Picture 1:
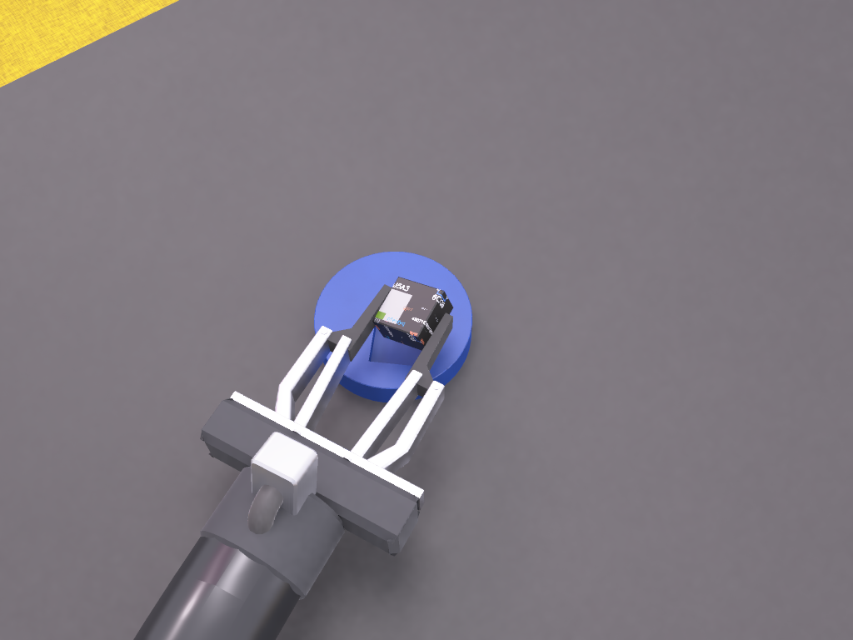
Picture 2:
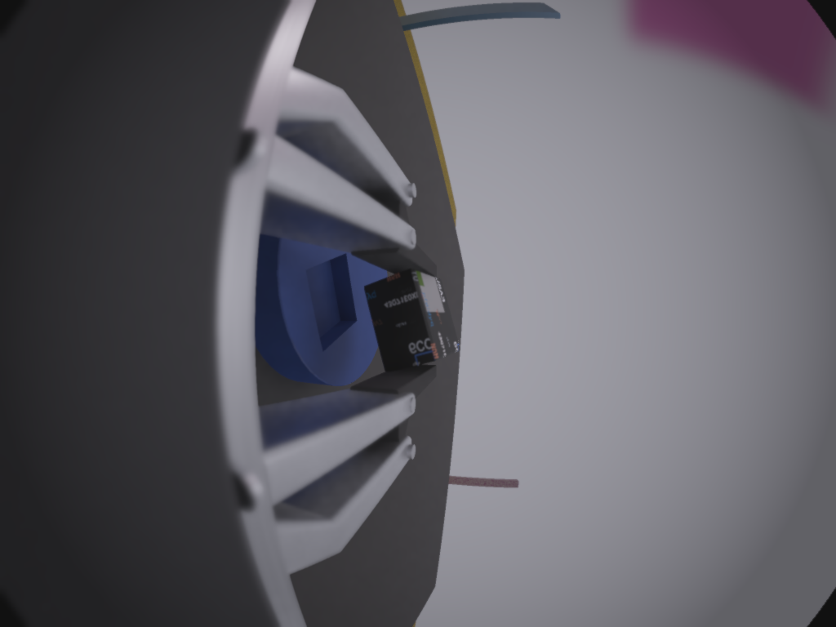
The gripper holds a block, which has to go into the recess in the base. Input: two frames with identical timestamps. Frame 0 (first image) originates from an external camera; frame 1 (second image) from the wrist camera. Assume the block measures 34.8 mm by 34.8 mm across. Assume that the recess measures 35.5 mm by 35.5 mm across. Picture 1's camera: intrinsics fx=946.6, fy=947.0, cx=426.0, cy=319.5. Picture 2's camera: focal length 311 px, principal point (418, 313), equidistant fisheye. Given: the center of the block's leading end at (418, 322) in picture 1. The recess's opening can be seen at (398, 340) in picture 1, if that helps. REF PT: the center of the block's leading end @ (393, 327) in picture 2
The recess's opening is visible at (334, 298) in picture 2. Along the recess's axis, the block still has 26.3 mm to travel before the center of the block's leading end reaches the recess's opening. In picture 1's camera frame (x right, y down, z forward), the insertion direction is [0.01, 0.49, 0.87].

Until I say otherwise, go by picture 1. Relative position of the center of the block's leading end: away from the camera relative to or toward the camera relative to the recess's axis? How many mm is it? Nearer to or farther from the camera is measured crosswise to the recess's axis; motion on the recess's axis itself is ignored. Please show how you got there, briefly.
Picture 1: leading end at (418, 322), recess at (398, 340)
Picture 2: leading end at (393, 327), recess at (334, 298)
Let g be the gap along the axis, d the offset away from picture 1's camera, and s the offset to the right in picture 1
s ≈ 13.7 mm
In picture 1 it looks 10.3 mm out along the axis: 0.48 g + 0.88 d - 0.02 s = 10.3
In picture 2 it looks 24.8 mm out along the axis: 0.86 g + 0.45 d + 0.23 s = 24.8
Solving: g = 26.4 mm, d = -2.4 mm
Final answer: toward, 2.4 mm
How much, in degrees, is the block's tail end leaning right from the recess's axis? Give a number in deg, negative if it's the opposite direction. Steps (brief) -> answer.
Leading end at (418, 322)
20 mm back along its center line: (408, 307)
If it were straight, that would be at (418, 307)
The difference has a component of 9.4 px left
At about 1.6 px/mm, that's 9.4 / 1.6 = 5.9 mm
Its tail end leans asin(5.9 / 20) = 17° that way, so its leading end points right
Final answer: -17
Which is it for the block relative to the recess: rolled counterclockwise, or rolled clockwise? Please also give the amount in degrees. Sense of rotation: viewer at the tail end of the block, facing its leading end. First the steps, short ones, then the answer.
Across its leading end, its midline runs from (406, 344) to (430, 301)
Matched to the recess, that would run from (415, 345) to (421, 300)
So it's rolled about 22° clockwise
Final answer: clockwise, 22°
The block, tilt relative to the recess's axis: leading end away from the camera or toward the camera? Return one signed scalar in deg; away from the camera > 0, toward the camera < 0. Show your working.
Leading end at (418, 322)
20 mm back along its center line: (408, 307)
If it were straight, that would be at (418, 307)
The difference has a component of 1.3 px away from the camera
At about 1.38 px/mm, that's 1.3 / 1.38 = 0.9 mm
Its tail end leans asin(0.9 / 20) = 3° that way, so its leading end points toward the camera
Final answer: -3
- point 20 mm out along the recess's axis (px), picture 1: (397, 325)
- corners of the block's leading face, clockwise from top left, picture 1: (409, 295), (452, 308), (428, 352), (385, 337)
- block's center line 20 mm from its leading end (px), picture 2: (434, 315)
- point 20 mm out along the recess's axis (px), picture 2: (375, 297)
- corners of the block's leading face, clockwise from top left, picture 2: (363, 288), (399, 294), (417, 359), (384, 370)
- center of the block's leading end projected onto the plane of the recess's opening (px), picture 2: (340, 327)
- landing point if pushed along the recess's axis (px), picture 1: (419, 342)
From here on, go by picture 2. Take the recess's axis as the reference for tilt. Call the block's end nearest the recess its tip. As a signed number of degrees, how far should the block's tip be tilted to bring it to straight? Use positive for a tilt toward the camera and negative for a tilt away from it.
+6°
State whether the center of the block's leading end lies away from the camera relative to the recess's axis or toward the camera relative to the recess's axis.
away
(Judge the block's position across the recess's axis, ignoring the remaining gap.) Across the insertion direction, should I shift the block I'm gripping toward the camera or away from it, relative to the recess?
I should shift it toward the camera.
